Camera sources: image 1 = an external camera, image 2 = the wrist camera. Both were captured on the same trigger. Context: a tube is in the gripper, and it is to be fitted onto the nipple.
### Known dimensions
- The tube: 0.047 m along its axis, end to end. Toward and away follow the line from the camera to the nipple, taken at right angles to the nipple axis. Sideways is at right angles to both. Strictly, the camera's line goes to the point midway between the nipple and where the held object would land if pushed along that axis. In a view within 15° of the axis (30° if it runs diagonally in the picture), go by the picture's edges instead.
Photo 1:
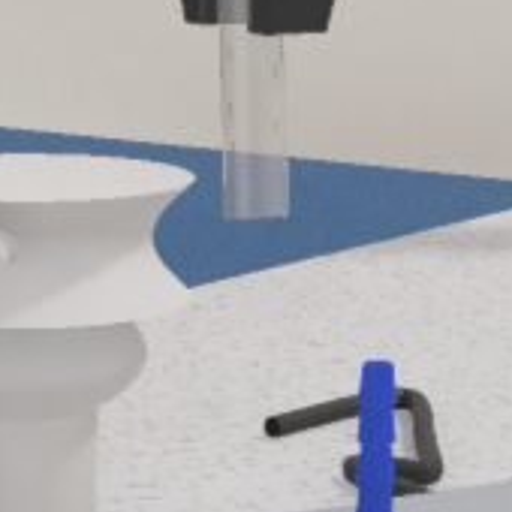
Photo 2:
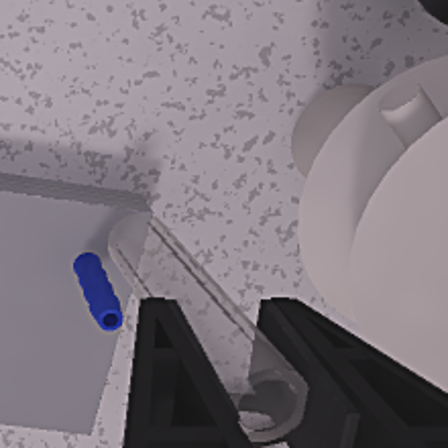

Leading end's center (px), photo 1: (256, 216)
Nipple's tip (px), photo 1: (378, 362)
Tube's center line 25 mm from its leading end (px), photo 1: (252, 57)
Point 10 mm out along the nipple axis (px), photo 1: (379, 303)
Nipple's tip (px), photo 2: (110, 320)
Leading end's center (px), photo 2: (137, 240)
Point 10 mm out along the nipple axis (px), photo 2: (121, 344)
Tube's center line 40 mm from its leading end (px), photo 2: (239, 371)
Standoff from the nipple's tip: 27.9 mm
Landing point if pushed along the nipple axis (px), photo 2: (103, 183)
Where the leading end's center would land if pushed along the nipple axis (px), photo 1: (252, 391)
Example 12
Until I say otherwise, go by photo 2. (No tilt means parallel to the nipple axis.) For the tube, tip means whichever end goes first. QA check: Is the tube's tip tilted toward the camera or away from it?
The tip is tilted 2° toward the camera.
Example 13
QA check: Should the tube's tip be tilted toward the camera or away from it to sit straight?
The tip should be tilted 2° away from the camera.
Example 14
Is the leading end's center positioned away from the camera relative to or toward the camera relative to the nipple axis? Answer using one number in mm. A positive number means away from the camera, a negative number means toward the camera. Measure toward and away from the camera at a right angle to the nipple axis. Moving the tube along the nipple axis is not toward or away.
-28.2
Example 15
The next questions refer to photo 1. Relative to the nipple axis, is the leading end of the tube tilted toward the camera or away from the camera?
Toward
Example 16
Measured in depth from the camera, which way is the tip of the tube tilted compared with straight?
Toward the camera
